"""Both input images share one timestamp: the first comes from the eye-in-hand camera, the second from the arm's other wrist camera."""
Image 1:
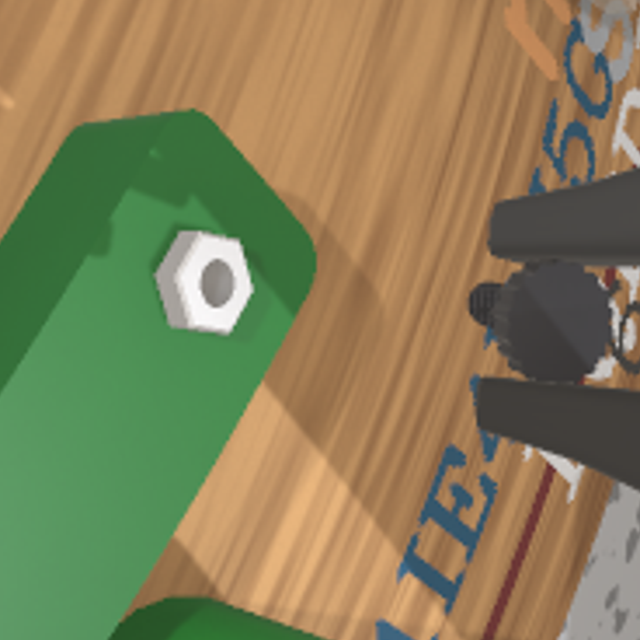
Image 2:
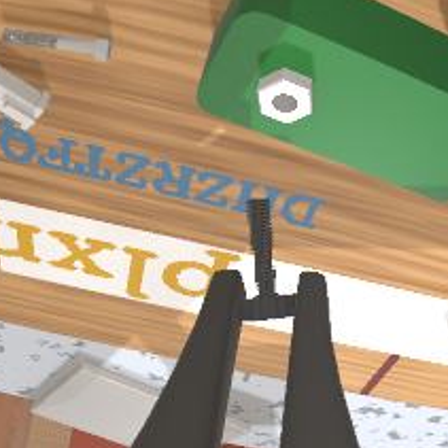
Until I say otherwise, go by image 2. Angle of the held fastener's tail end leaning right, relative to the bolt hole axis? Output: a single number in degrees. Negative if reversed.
14
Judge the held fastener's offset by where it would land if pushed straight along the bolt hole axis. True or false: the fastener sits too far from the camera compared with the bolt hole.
False
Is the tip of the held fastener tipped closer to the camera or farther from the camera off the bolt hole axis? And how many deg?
closer, 32°
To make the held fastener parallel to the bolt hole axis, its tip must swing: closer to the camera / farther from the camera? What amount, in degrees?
farther, 32°
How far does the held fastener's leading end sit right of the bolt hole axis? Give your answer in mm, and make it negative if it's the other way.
-1.9
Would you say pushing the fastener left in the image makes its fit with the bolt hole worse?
Yes
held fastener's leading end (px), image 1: x=486, y=303
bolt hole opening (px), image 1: x=217, y=283
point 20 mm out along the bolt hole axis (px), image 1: x=359, y=290
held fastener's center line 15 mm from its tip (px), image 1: x=546, y=320
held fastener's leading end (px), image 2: x=257, y=200
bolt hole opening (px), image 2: x=284, y=103
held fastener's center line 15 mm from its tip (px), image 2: x=267, y=297
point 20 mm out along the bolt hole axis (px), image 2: x=271, y=184
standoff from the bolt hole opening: 29.5 mm
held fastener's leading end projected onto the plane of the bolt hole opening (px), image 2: x=279, y=73
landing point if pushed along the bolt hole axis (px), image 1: x=267, y=291
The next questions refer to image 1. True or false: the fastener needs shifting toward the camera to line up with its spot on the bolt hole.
True
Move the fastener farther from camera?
No
